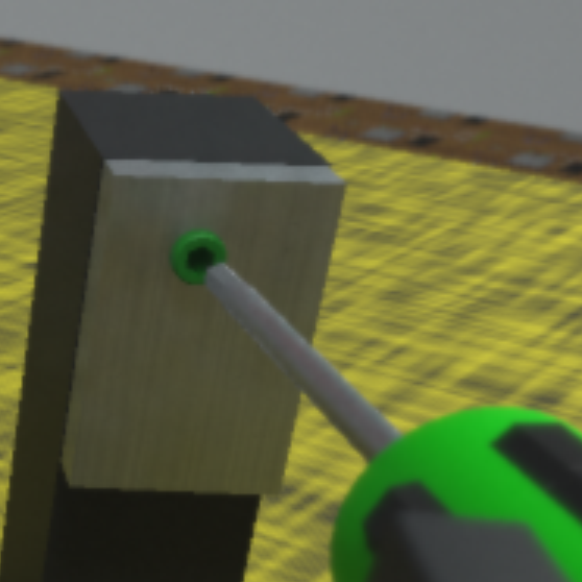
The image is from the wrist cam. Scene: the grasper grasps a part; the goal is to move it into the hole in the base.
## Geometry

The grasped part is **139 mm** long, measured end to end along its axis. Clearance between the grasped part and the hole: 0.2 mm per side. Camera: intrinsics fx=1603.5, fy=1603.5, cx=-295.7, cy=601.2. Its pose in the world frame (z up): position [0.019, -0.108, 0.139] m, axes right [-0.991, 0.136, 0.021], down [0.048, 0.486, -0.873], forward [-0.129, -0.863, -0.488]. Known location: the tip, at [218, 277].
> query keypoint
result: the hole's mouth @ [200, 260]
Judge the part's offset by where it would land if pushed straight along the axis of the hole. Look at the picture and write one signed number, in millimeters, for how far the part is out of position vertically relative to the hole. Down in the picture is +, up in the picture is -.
-0.8 mm

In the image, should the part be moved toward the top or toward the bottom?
Bottom

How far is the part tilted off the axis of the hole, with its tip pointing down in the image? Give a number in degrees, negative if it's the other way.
4

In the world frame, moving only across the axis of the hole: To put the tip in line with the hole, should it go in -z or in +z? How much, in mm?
0.8 mm -z

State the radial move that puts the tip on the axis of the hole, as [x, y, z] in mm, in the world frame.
[0.1, 0.0, -0.8]

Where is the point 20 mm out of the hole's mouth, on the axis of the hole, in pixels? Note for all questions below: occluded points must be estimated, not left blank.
[236, 311]

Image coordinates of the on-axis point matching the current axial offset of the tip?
[216, 283]

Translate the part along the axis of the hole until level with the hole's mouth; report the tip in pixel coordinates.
[201, 254]

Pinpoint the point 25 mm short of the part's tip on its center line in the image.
[269, 329]
